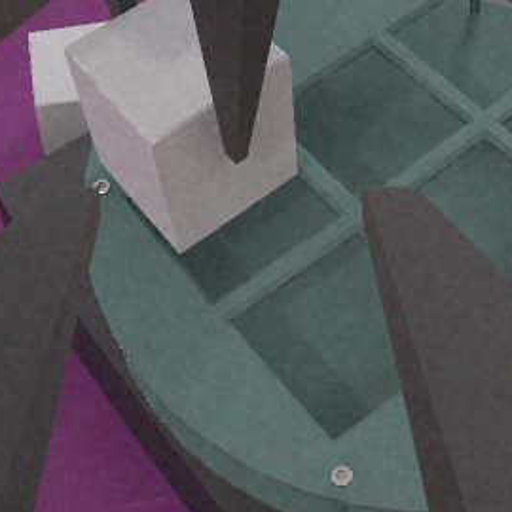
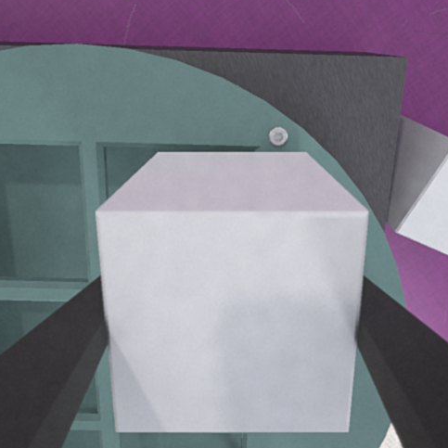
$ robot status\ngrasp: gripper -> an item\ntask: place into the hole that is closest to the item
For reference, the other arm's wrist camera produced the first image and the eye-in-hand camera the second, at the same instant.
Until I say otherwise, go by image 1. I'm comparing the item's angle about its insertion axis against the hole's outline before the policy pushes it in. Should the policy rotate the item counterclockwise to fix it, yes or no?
No.

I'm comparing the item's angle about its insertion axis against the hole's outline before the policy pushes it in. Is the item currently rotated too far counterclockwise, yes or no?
Yes.

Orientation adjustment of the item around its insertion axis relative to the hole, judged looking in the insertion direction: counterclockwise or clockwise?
clockwise

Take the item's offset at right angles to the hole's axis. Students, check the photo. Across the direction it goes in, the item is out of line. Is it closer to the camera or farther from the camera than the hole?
Farther

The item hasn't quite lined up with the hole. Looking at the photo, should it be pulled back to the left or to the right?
It should be pulled back to the right.

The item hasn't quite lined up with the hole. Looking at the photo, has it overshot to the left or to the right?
It has overshot to the left.

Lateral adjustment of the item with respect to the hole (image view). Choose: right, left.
Right
